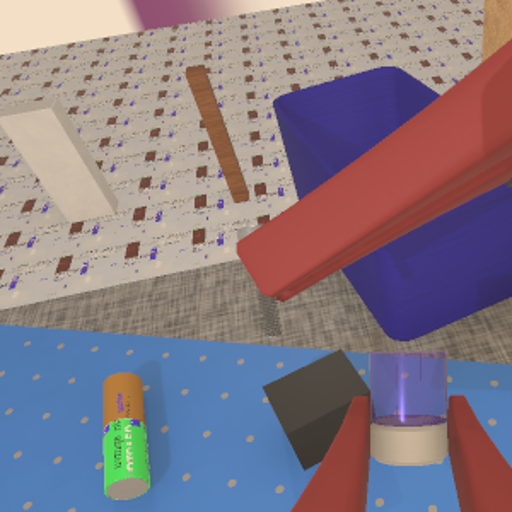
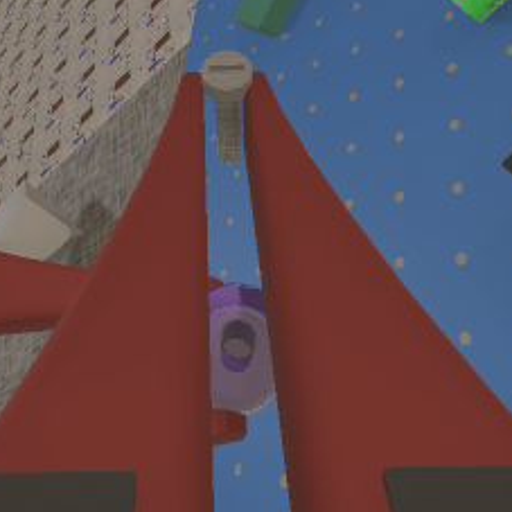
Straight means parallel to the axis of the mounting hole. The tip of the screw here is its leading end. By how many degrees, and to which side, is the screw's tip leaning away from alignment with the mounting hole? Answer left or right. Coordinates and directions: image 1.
9 degrees, right
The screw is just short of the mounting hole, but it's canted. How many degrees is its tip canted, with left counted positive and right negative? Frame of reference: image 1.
-9°
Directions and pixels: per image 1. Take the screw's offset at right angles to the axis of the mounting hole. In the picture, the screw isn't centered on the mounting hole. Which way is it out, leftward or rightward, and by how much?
Leftward, 35 mm
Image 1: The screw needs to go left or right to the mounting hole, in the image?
Right
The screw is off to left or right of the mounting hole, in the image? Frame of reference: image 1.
Left
